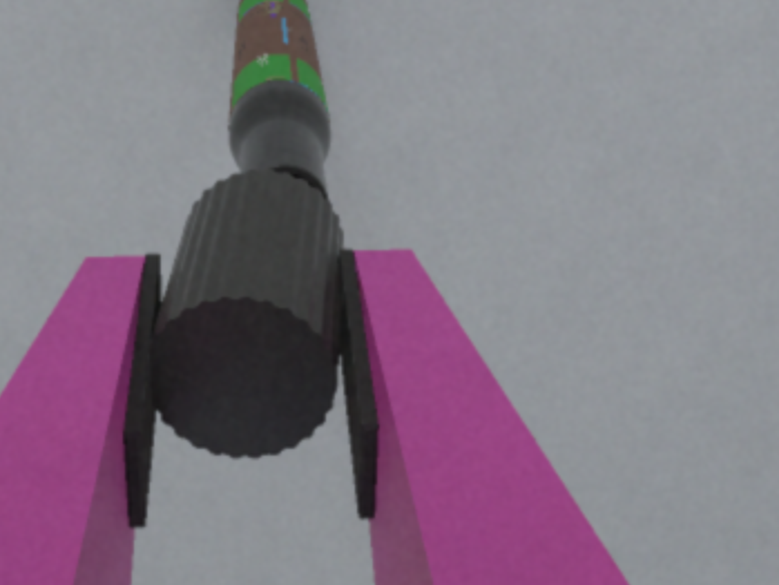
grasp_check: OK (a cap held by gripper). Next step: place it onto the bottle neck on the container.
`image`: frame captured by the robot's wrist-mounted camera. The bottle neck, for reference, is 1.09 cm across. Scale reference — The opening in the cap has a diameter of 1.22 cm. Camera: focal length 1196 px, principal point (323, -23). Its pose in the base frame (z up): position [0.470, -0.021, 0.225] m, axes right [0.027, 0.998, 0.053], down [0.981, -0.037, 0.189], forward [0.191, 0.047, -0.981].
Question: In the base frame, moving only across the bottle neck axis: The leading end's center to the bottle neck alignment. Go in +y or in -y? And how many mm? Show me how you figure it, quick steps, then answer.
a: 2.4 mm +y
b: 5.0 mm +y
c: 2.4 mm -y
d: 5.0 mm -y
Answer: Move right ≈ 2.4 mm, along [0.00, 1.00, 0.00]
Move away from the camera ≈ 0.0 mm, along [1.00, 0.00, 0.00]
y: 2.4 × 1.0 + 0.0 × 0.0 = 2.4 mm
=> a
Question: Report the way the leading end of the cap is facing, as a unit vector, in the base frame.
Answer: [-0.14, 0.10, -0.99]
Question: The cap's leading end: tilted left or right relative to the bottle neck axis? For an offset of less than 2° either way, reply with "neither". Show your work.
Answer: Leading end at (264, 241)
20 mm back along its center line: (245, 352)
If it were straight, that would be at (265, 326)
The difference has a component of 20.7 px left
At about 10.53 px/mm, that's 20.7 / 10.53 = 2.0 mm
Its back end leans asin(2.0 / 20) = 6° that way, so its leading end points right
=> Right
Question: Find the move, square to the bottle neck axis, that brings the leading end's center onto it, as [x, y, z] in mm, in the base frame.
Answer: [0.0, 2.4, 0.0]
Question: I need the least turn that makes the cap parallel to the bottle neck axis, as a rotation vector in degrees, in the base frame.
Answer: [-6, -8, 0]
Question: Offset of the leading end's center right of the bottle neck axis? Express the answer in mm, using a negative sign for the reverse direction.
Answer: -2.4
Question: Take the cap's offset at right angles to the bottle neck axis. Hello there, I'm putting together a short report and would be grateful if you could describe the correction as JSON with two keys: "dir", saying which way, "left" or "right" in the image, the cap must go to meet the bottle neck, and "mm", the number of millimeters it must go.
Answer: {"dir": "right", "mm": 2.4}
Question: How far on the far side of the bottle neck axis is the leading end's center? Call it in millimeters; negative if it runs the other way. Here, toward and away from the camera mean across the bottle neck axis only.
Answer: 0.0
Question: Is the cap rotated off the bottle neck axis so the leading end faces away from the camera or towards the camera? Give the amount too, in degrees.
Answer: Towards, 8°
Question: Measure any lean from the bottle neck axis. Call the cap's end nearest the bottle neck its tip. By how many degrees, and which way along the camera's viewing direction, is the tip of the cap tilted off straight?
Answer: 8° toward the camera
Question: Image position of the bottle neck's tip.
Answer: (283, 208)
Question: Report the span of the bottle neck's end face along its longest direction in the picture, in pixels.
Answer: 91 px
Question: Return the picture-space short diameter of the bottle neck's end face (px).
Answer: 86 px
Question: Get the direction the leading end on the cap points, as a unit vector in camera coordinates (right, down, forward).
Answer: [0.04, -0.32, 0.95]
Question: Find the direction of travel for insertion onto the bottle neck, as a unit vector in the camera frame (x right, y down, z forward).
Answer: [-0.05, -0.19, 0.98]
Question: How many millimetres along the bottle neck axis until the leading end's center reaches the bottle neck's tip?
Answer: 9.2 mm
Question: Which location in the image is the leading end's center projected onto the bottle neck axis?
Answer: (285, 239)
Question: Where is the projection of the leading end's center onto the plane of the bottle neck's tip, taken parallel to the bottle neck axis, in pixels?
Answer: (263, 209)
